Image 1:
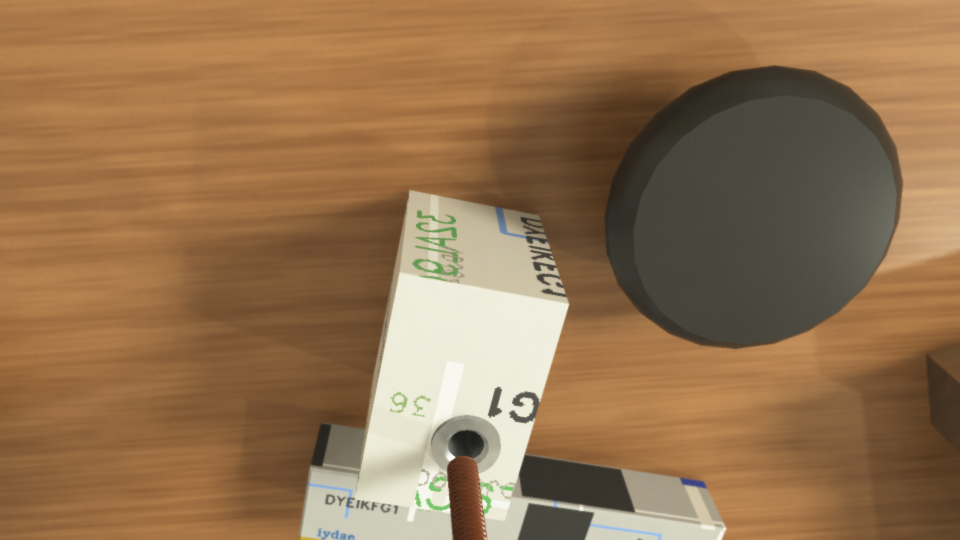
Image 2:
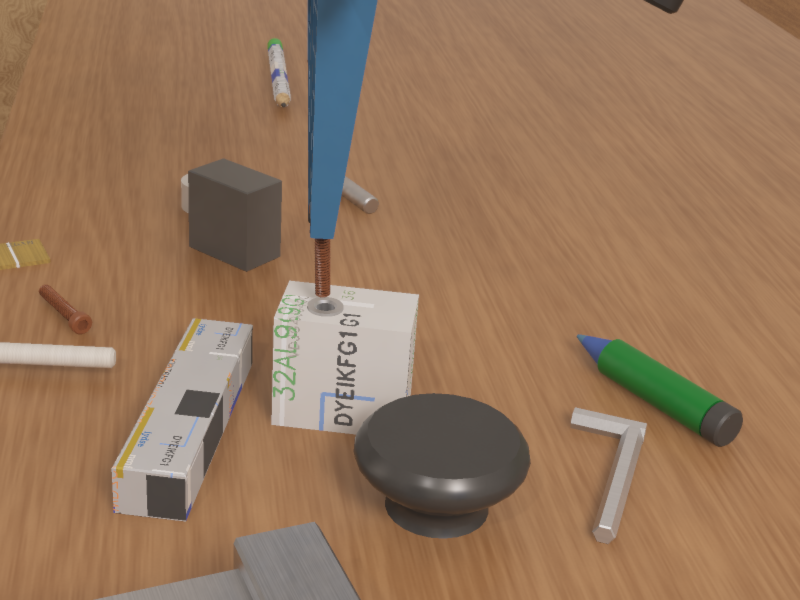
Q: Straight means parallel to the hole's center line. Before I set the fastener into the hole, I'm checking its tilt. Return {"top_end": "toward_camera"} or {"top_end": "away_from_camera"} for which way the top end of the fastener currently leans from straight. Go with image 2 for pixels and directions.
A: {"top_end": "toward_camera"}

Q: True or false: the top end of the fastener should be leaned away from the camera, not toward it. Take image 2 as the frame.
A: True

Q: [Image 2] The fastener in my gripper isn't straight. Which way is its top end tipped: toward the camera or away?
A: Toward the camera.

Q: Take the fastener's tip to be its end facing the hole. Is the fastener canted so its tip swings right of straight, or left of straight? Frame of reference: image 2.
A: Right

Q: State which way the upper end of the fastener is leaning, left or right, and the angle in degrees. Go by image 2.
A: Left, 2.3 degrees

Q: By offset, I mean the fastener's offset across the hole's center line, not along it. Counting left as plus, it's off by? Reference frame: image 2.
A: 1 mm

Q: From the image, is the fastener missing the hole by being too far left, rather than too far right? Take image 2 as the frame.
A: Yes

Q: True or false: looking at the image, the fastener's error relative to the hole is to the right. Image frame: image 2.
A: False

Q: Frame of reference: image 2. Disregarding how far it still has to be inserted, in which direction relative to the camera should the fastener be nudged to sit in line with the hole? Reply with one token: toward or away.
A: toward

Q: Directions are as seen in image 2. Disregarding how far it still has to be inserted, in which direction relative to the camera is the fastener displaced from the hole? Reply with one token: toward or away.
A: away

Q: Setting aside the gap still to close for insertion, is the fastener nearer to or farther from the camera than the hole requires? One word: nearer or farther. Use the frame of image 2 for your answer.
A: farther
